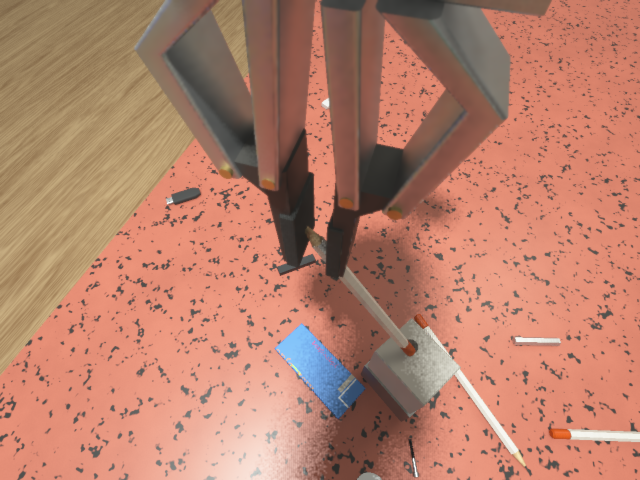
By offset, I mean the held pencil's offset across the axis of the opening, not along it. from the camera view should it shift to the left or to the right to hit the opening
to the right
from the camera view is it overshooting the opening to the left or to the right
to the left
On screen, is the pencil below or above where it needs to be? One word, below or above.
below
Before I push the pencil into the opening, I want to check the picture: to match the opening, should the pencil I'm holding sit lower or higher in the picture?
higher
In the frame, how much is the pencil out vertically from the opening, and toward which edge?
4 mm, toward the bottom edge
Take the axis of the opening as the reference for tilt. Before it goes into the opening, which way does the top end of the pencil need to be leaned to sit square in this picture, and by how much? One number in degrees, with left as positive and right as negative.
-30°
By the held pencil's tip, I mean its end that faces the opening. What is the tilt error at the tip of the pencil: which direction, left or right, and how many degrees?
Right, 30°
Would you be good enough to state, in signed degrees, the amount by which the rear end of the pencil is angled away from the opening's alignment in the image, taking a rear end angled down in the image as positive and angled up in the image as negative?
-11°
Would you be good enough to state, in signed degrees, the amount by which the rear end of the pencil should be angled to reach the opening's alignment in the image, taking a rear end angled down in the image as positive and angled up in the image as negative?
+11°
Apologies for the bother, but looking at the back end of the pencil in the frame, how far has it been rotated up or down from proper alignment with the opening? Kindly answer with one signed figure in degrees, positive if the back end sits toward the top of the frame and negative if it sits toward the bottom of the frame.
+11°
